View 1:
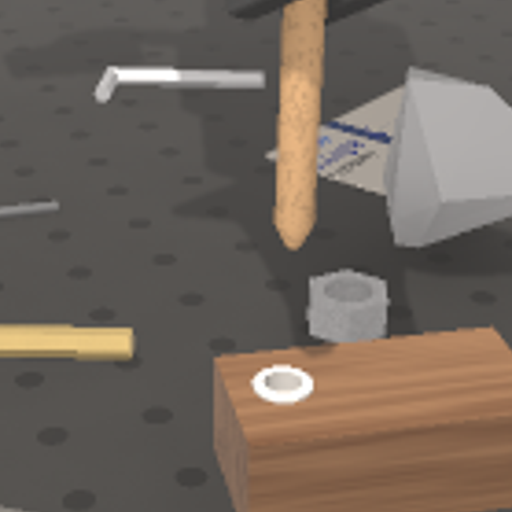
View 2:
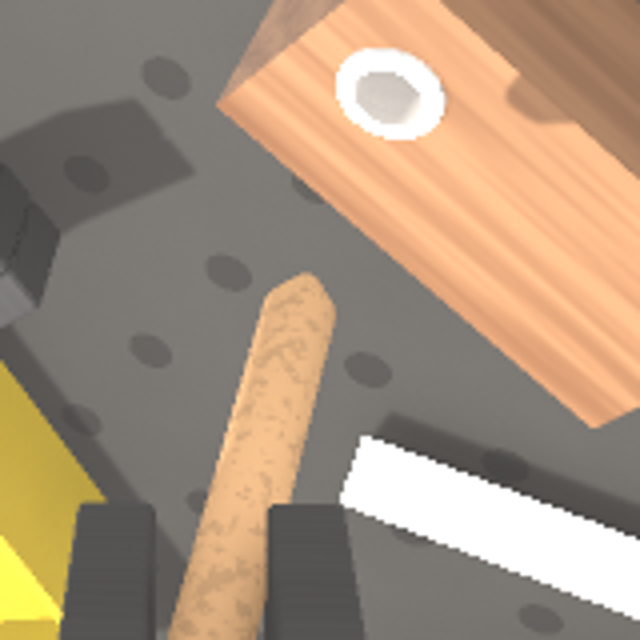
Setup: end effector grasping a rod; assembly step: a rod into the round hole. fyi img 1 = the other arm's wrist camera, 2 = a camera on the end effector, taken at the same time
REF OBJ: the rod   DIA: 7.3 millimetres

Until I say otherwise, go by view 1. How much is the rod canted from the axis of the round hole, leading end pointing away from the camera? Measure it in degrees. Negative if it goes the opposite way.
-11
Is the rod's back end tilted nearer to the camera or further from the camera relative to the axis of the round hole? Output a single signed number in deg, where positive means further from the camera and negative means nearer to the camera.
11
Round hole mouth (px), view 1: [283, 381]
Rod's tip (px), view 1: [293, 246]
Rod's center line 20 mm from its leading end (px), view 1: [298, 137]
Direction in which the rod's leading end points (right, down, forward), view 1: [-0.01, 0.90, 0.44]
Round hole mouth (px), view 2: [388, 97]
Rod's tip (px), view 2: [306, 284]
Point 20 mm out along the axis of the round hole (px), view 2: [330, 216]
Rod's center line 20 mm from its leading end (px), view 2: [271, 414]
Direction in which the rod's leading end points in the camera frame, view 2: [0.26, -0.64, 0.73]
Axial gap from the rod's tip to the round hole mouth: 29.9 mm
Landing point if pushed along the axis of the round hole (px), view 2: [394, 102]
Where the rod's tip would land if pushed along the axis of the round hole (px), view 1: [287, 380]
